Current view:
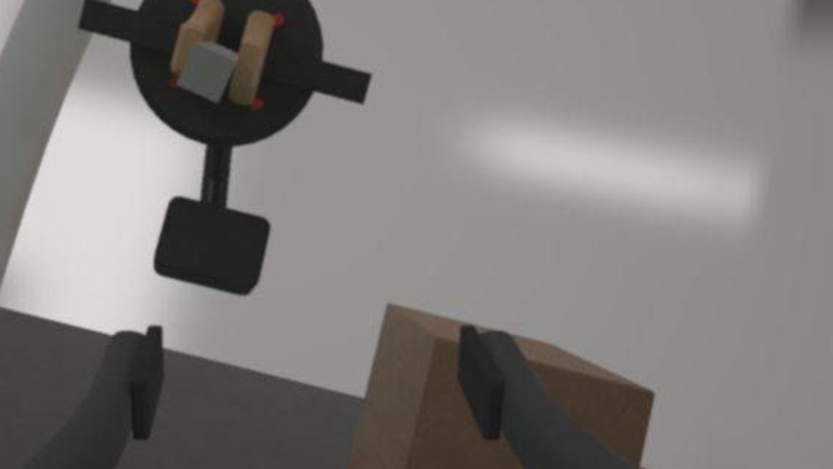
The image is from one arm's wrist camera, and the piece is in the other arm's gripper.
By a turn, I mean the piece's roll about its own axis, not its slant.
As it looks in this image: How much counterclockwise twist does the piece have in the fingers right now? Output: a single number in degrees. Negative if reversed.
-10

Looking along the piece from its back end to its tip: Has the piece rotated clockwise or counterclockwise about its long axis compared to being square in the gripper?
counterclockwise

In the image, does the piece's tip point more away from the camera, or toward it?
toward

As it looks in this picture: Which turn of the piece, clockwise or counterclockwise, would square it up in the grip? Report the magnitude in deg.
counterclockwise, 10°

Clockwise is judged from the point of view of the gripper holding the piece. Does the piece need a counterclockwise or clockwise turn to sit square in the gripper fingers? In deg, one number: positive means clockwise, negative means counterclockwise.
10
